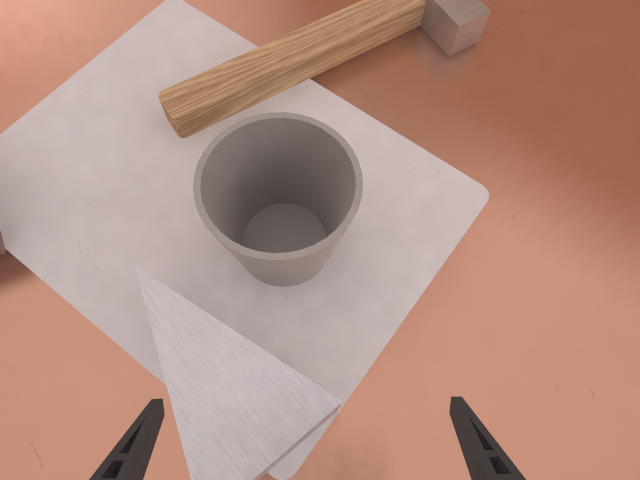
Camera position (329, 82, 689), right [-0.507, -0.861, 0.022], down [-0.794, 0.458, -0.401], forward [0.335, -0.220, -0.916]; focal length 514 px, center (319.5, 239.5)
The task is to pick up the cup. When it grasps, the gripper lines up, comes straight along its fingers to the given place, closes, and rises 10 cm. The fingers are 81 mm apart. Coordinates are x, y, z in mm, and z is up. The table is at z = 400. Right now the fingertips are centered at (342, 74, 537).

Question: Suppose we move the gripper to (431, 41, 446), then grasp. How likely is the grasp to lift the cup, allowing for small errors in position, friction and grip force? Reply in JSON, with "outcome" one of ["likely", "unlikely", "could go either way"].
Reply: {"outcome": "likely"}
